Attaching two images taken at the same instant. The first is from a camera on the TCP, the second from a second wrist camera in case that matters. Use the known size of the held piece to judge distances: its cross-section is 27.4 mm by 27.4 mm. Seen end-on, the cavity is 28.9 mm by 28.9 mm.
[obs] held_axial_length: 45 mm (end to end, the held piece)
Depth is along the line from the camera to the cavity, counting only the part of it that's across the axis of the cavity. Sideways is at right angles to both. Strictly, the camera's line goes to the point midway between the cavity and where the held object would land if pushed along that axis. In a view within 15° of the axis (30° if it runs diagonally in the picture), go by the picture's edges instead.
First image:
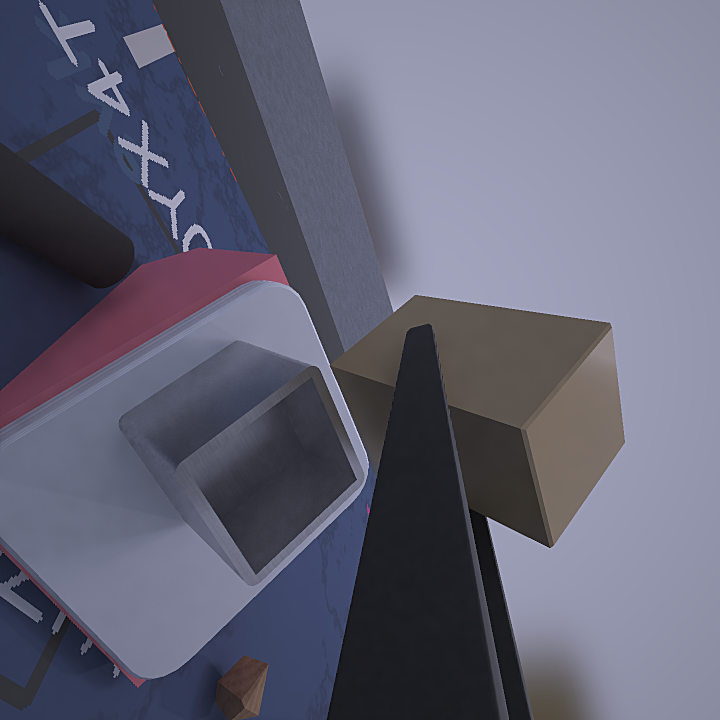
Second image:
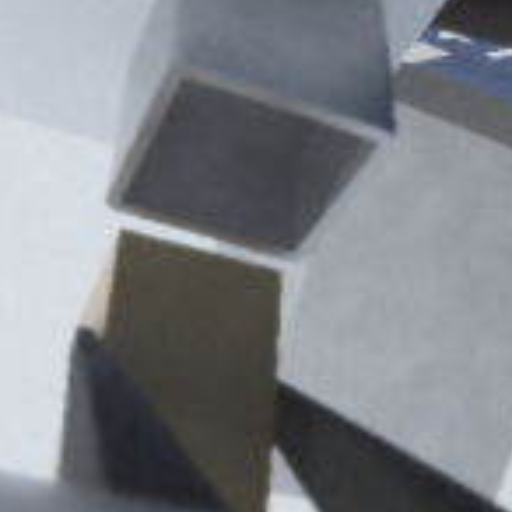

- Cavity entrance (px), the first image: [283, 476]
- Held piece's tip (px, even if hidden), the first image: [392, 377]
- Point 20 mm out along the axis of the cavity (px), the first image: [348, 517]
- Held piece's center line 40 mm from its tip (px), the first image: [554, 428]
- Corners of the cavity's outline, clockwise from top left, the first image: [188, 471], [311, 376], [356, 479], [255, 575]
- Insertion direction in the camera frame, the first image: [-0.66, -0.19, 0.73]
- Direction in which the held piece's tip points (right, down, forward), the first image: [-0.66, -0.19, 0.73]
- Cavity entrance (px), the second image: [244, 173]
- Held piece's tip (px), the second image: [177, 290]
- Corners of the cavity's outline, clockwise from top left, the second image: [183, 76], [381, 142], [293, 253], [120, 202]
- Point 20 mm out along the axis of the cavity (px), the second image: [237, 287]
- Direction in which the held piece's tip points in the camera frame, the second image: [0.18, -0.86, 0.49]
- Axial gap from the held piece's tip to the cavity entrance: 0.1 mm
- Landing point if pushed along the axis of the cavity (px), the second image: [177, 290]
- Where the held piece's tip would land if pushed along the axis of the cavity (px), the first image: [392, 377]
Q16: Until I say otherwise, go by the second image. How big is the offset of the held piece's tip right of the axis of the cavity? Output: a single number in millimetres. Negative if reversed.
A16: -8.9
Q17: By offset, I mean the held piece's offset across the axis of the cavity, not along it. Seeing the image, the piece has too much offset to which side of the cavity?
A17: The left
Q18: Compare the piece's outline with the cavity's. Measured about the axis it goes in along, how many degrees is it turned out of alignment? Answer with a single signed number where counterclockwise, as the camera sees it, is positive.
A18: +2.2 degrees
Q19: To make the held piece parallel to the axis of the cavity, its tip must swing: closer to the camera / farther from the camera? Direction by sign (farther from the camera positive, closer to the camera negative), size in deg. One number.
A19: 0.0
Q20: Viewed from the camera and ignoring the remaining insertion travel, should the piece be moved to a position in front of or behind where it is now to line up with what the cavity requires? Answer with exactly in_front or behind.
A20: in_front
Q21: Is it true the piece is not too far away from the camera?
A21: No
